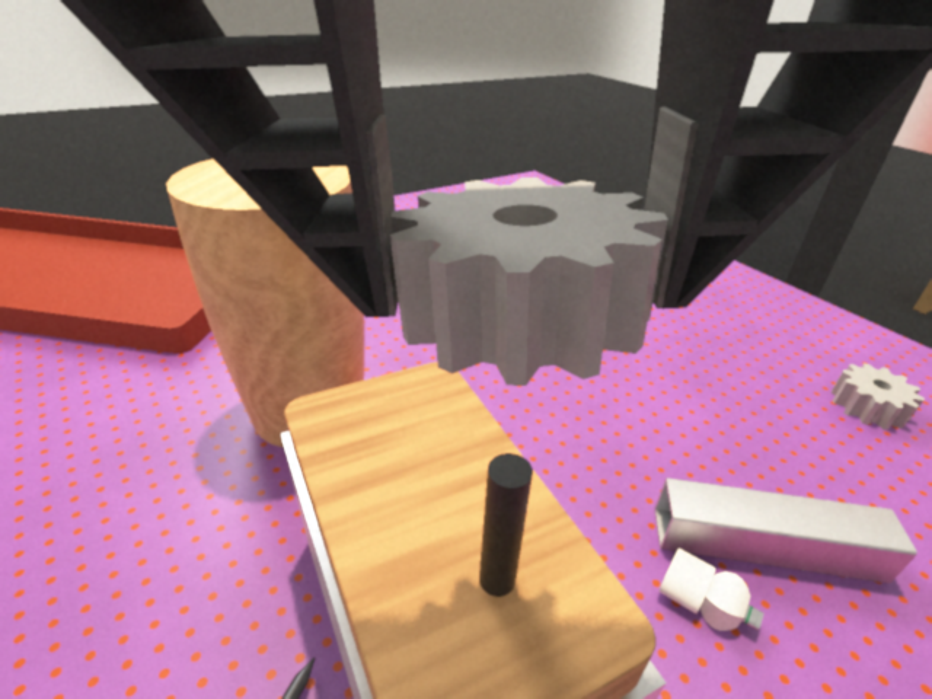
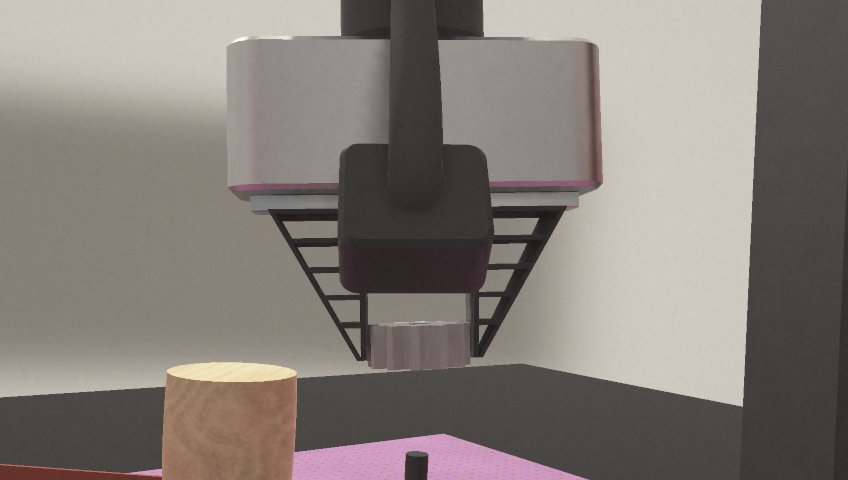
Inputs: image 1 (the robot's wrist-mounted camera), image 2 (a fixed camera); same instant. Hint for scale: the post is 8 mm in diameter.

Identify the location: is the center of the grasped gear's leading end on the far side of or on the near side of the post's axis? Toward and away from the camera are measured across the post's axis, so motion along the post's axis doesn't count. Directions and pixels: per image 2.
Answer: far side
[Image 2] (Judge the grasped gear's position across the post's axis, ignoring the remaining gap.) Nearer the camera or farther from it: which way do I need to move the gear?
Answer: Nearer the camera.
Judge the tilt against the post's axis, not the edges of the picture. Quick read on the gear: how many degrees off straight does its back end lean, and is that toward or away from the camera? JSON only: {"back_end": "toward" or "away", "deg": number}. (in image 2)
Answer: {"back_end": "away", "deg": 2}
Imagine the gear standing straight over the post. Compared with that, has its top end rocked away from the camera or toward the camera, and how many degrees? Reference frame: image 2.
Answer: Away from the camera, 2 degrees.
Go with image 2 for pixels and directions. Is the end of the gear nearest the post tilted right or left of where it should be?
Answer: right
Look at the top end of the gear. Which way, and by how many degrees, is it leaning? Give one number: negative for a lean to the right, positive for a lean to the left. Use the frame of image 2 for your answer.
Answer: +4°
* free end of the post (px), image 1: (510, 469)
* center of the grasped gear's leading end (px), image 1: (522, 312)
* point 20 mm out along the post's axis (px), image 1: (520, 381)
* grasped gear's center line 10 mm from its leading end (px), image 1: (524, 248)
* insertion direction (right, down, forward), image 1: [-0.04, 0.80, 0.60]
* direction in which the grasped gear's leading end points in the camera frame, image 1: [0.03, 0.83, 0.56]
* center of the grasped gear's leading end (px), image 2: (419, 365)
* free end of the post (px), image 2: (417, 453)
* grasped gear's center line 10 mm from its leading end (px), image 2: (418, 336)
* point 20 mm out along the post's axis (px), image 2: (419, 396)
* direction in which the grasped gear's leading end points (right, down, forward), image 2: [0.03, 1.00, -0.05]
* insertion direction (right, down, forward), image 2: [-0.05, 1.00, 0.00]
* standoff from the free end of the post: 30.3 mm
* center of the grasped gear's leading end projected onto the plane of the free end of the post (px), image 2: (415, 451)
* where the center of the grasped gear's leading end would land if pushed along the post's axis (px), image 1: (507, 455)
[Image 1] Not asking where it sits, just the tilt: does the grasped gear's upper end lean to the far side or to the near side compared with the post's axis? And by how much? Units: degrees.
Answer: far side, 2 degrees
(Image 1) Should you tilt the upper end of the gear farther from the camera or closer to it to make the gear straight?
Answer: closer
